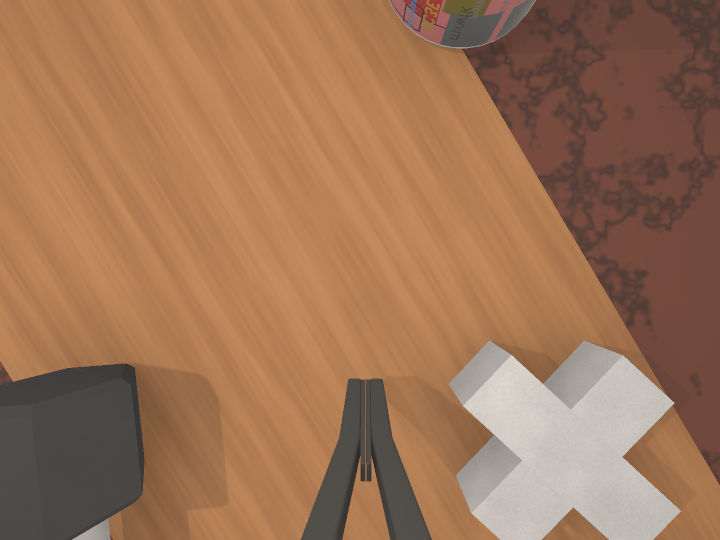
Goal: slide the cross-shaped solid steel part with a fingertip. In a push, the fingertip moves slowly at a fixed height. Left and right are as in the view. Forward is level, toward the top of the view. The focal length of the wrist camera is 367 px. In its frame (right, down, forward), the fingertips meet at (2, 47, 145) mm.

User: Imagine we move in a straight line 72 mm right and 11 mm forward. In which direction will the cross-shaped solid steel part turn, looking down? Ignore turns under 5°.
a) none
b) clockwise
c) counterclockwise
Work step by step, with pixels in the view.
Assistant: The push goes from (365, 387) to (548, 360).
In the view, it goes mostly right.
The center of mass is at (555, 442). Projected to the push's height, it's at (560, 447).
The push's line passes above the center of mass.
Pushing right, above the center of mass, turns it clockwise.
Answer: b

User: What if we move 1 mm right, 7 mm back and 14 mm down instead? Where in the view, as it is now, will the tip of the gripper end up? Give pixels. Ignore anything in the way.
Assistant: (367, 391)

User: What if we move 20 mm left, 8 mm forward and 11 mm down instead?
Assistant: (318, 360)
